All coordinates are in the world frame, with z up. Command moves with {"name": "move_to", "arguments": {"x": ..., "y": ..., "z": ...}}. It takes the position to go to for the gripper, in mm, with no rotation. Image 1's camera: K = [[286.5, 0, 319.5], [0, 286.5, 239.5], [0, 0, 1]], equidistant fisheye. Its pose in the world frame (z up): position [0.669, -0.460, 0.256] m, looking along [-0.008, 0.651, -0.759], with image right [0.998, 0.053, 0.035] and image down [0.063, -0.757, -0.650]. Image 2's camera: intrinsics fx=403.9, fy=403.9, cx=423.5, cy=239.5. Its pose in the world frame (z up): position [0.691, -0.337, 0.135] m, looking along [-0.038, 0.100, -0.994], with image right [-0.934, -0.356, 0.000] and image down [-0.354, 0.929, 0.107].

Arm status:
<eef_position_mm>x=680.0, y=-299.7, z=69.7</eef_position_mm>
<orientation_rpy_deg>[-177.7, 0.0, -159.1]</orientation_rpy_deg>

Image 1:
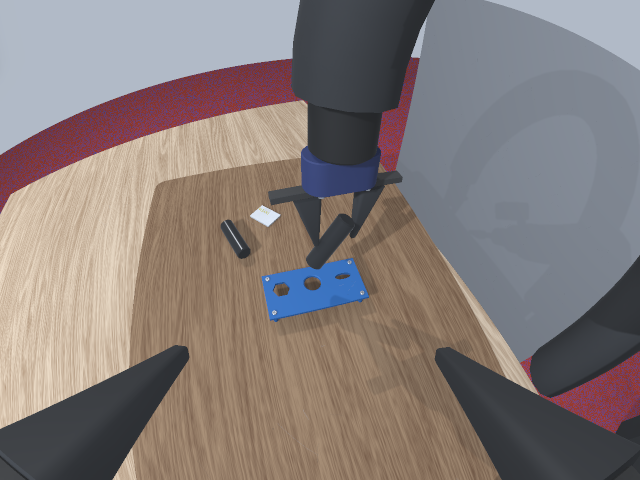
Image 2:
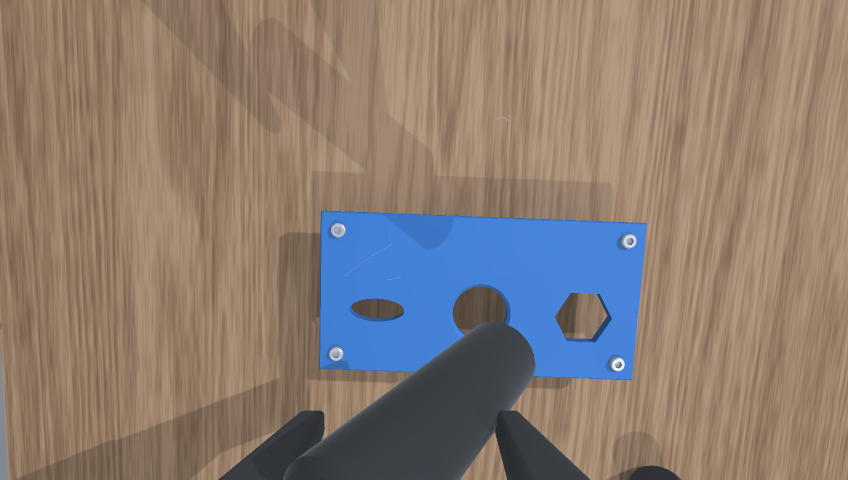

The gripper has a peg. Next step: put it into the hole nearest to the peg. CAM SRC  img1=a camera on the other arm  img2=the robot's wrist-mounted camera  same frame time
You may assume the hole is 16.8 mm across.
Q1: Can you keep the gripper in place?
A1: {"name": "move_to", "arguments": {"x": 680.0, "y": -299.7, "z": 69.7}}
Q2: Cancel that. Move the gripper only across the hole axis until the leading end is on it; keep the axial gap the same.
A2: {"name": "move_to", "arguments": {"x": 680.0, "y": -299.6, "z": 69.7}}
